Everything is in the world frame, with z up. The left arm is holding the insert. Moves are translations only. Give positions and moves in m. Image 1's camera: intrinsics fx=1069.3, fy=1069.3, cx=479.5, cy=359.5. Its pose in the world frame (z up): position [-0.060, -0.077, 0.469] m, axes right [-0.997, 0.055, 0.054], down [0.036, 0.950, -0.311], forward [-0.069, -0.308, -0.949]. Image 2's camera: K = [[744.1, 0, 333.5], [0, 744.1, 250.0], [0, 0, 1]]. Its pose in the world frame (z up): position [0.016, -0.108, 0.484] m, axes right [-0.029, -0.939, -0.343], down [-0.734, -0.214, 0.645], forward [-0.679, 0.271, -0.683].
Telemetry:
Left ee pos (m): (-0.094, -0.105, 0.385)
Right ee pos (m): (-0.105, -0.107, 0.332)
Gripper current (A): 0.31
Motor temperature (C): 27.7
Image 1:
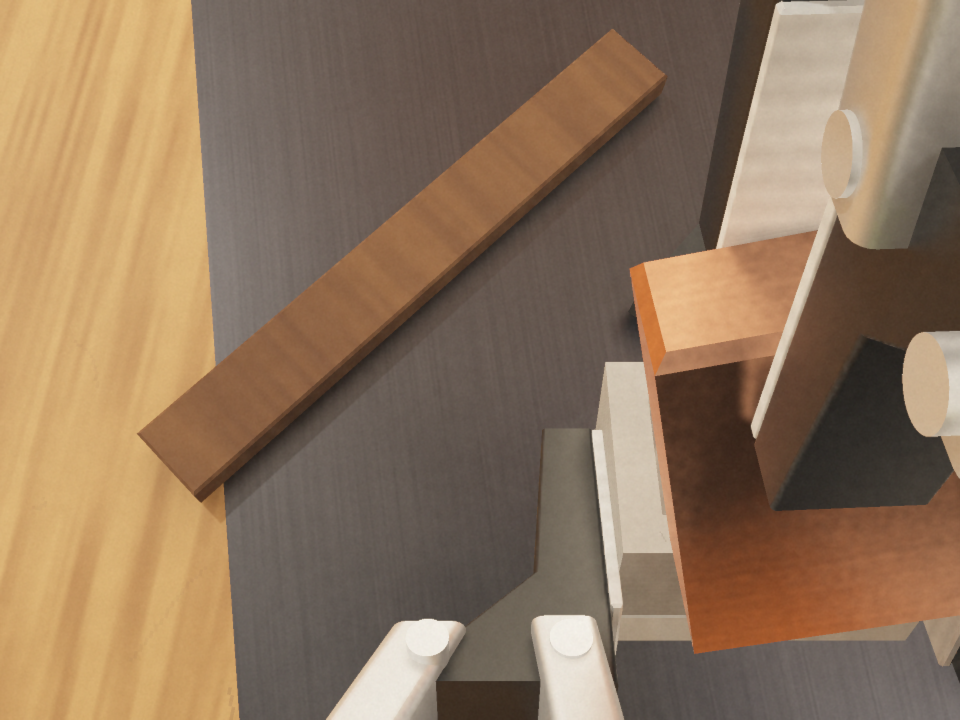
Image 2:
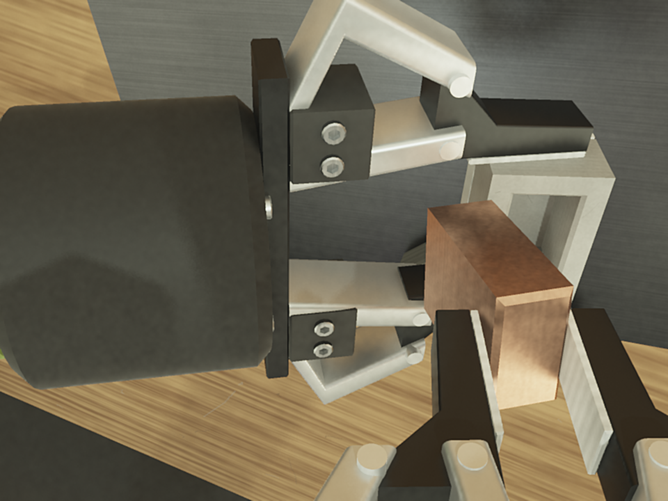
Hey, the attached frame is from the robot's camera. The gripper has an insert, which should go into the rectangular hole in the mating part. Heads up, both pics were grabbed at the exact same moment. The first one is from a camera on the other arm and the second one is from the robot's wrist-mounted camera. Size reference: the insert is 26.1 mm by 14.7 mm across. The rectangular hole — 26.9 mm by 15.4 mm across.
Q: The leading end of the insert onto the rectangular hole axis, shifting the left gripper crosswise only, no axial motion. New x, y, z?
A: (-0.097, -0.124, 0.378)
